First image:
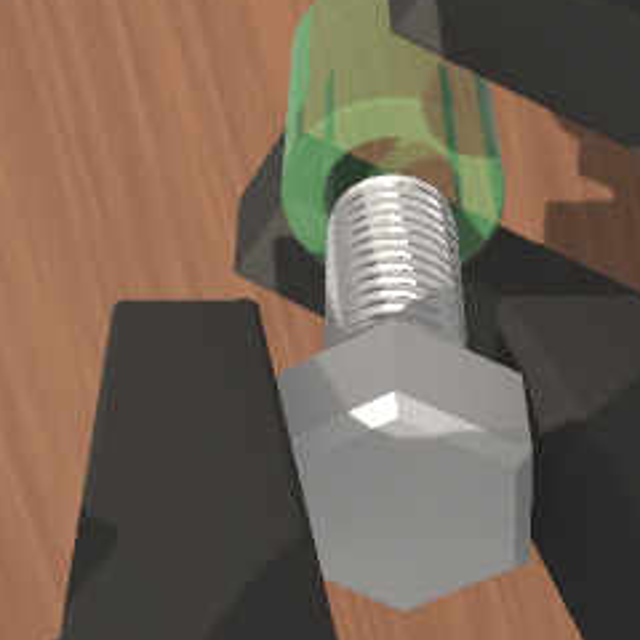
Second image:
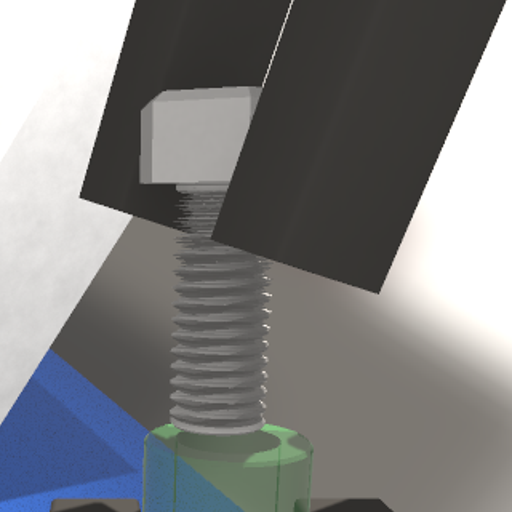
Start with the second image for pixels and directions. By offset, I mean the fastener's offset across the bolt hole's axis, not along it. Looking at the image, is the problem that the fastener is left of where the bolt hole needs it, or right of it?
It's left of it.

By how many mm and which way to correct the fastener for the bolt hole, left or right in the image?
1.2 mm right

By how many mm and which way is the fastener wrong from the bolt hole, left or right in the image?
1.2 mm left

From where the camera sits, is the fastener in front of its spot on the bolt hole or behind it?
in front

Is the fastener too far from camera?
No
